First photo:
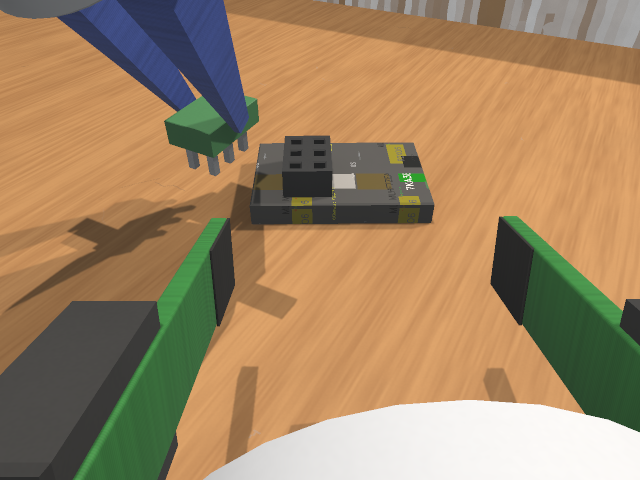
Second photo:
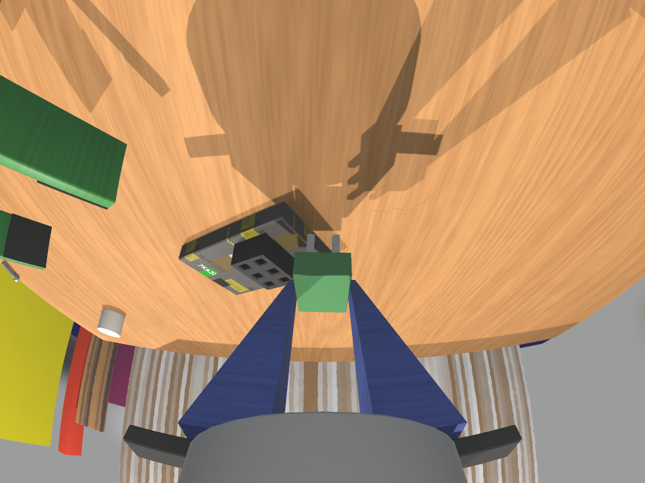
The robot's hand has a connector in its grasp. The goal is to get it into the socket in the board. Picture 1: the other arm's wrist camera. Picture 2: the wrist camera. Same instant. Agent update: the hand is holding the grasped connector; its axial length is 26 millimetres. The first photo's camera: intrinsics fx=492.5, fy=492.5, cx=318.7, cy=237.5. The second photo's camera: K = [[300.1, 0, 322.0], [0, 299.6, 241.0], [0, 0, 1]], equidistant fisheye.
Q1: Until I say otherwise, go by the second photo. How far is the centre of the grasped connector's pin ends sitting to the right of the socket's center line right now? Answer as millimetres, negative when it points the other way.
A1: +31.8
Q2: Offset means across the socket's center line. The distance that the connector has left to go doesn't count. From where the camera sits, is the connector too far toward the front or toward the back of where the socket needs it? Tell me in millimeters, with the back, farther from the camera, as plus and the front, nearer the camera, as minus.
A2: -30.1 mm
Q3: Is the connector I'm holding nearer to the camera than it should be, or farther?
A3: It's nearer than it should be.
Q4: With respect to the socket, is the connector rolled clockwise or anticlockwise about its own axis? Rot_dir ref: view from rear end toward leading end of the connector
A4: Clockwise
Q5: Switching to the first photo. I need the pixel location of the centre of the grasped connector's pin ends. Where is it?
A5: (219, 157)
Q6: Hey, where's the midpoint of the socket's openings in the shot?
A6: (307, 152)
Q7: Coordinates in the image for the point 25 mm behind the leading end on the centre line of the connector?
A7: (212, 111)
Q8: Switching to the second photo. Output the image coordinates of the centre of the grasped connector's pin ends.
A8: (323, 251)
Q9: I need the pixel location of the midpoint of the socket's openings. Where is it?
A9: (265, 274)
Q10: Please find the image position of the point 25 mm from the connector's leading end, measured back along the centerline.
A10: (322, 293)
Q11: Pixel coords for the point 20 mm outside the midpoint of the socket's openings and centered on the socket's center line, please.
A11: (262, 304)
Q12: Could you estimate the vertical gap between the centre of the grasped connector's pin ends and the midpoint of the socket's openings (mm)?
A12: 1.0 mm
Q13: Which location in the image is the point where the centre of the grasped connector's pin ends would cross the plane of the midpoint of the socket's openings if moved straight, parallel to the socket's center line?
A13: (323, 249)
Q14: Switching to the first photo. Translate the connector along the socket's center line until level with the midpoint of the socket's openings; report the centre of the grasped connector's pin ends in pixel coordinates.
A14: (219, 159)
